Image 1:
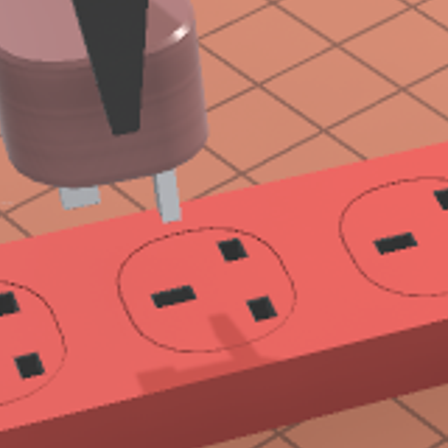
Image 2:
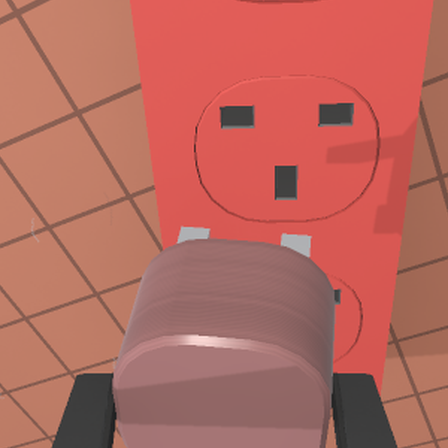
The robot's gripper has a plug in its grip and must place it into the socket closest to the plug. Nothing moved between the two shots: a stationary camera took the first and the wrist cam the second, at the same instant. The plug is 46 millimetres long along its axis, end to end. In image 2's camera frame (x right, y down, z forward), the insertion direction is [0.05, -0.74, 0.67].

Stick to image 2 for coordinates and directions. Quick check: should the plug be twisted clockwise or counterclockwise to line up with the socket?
counterclockwise

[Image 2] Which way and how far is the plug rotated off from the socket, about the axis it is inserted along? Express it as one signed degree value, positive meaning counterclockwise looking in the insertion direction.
-3°

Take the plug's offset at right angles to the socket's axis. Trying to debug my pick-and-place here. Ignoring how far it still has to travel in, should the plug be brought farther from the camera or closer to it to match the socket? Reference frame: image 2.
Closer

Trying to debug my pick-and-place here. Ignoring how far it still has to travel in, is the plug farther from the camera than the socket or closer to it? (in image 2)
Farther

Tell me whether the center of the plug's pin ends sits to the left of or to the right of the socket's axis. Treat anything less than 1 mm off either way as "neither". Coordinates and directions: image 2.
Left

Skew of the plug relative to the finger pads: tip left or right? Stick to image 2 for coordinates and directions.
Right

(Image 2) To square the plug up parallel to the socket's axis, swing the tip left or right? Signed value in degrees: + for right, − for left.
-4
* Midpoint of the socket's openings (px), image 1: [206, 288]
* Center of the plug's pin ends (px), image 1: [115, 196]
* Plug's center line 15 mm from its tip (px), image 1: [105, 137]
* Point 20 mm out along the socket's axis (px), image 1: [198, 217]
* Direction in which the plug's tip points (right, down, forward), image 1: [0.00, 0.74, 0.67]
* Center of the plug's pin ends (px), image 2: [245, 271]
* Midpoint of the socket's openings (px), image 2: [286, 154]
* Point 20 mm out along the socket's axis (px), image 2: [286, 203]
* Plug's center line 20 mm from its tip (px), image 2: [235, 330]
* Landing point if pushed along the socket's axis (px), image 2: [248, 212]
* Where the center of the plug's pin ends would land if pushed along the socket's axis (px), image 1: [126, 279]
